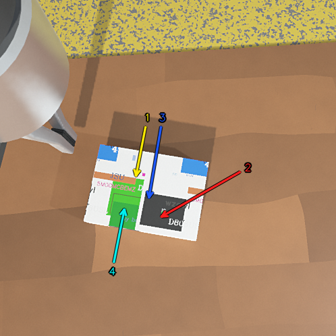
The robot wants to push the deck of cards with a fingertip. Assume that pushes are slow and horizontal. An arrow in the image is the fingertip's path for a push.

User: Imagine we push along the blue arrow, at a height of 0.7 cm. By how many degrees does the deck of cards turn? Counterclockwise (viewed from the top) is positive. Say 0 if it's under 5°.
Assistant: 0
